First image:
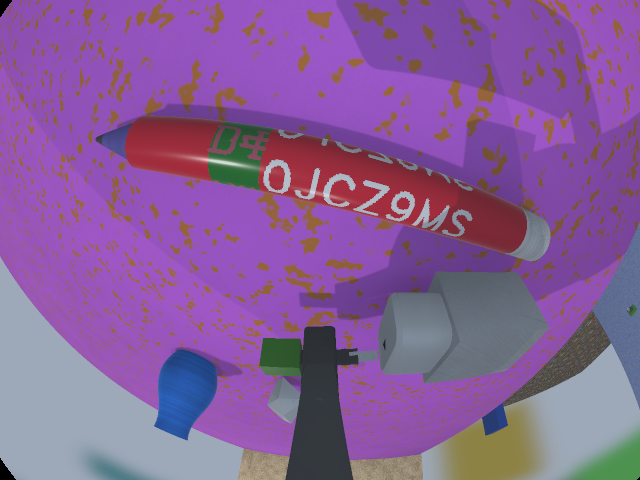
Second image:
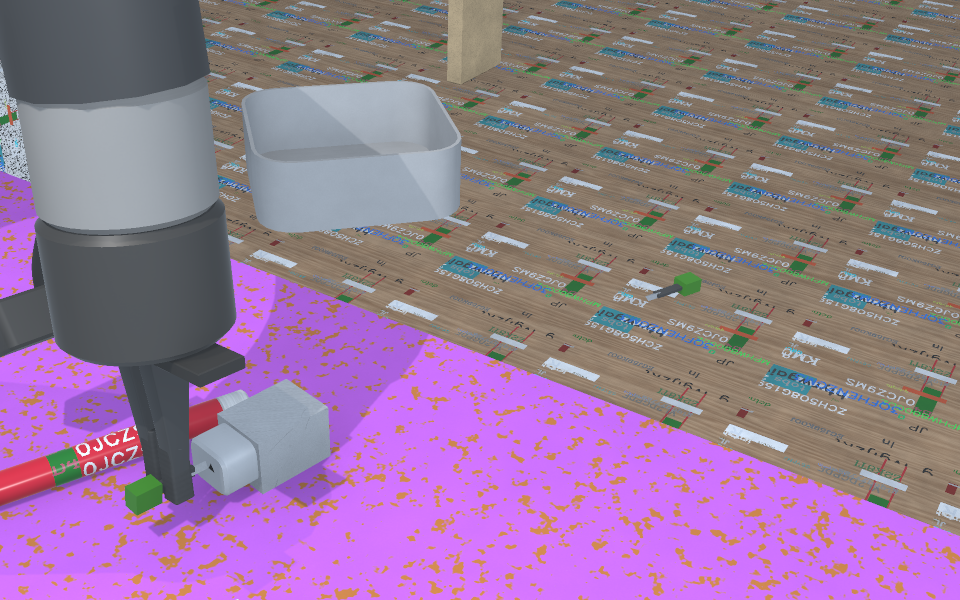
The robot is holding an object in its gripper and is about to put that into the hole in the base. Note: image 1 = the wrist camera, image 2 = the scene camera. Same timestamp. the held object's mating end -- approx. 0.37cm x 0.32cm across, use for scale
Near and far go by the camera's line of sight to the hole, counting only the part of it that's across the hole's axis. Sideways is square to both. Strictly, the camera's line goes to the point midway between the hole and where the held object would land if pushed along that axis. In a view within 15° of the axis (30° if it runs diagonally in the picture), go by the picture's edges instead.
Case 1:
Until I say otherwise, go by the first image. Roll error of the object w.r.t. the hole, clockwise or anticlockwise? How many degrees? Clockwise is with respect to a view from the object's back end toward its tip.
Can't tell exactly from this view: somewhere between 8.0° clockwise and 23.0° anticlockwise. A closer look or another angle would help.
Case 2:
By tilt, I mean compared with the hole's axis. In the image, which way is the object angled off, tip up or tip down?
Tip up
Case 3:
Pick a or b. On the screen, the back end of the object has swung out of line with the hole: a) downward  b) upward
a
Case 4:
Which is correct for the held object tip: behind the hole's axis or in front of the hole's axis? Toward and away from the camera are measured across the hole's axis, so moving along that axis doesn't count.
In front
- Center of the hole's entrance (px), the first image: (384, 344)
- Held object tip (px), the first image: (377, 354)
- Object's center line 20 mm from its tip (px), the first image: (318, 357)
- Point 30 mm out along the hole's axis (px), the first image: (299, 340)
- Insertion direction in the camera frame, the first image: [1.00, 0.06, -0.03]
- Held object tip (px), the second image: (205, 464)
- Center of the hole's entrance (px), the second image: (211, 468)
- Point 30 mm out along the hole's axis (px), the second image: (153, 499)
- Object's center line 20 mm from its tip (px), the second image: (167, 482)
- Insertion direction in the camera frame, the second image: [0.69, -0.36, 0.63]
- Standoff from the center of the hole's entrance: 3 mm
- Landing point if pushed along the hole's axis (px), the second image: (210, 461)
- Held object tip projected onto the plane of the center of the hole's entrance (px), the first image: (385, 354)
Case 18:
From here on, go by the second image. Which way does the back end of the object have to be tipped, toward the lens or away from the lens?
Away from the lens
